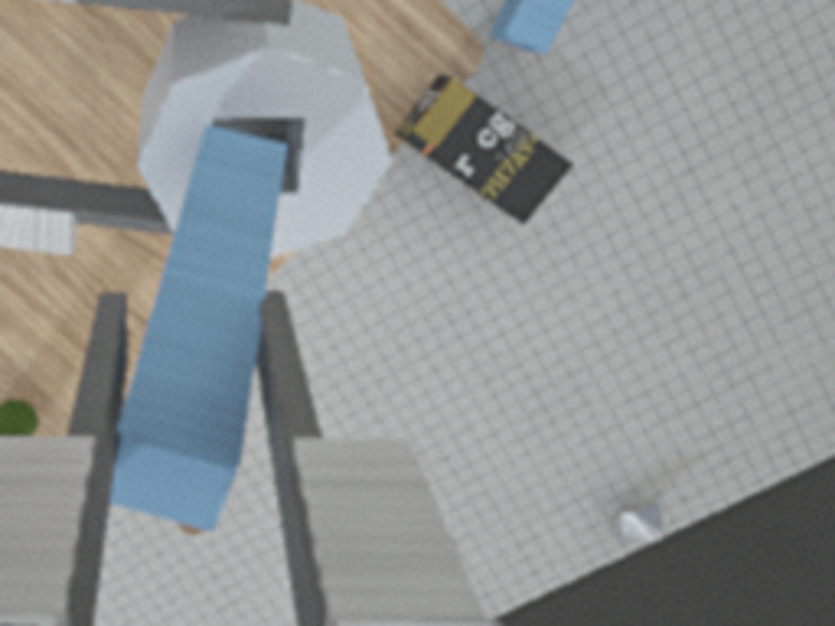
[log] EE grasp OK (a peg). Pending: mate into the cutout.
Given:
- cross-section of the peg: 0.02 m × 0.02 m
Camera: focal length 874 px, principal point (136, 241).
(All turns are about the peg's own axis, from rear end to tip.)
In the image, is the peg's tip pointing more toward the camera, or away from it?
Away

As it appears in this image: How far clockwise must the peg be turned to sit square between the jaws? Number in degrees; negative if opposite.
-12
